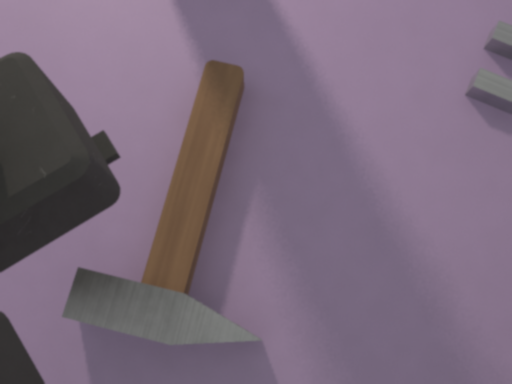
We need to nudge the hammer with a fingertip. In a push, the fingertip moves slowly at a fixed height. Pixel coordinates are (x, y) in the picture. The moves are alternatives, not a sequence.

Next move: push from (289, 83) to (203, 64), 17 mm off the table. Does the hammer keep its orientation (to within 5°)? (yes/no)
no

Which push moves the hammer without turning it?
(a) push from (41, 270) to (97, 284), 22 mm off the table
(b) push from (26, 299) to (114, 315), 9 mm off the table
(a)

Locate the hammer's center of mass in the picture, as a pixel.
(155, 299)

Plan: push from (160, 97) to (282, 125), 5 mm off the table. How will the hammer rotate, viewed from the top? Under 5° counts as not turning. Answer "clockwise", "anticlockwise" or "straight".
clockwise

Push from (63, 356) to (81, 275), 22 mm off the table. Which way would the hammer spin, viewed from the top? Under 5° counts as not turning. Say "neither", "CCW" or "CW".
CW

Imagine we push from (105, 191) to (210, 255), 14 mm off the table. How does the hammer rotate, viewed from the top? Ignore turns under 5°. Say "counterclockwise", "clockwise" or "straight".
clockwise

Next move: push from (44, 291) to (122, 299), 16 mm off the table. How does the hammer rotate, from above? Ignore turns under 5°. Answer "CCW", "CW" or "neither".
neither

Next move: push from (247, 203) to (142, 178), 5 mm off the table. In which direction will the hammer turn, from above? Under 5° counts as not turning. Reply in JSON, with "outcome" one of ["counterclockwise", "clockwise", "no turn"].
{"outcome": "counterclockwise"}

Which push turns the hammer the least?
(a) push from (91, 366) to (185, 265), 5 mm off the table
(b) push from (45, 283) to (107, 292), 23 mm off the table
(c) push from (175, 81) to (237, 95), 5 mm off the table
(b)
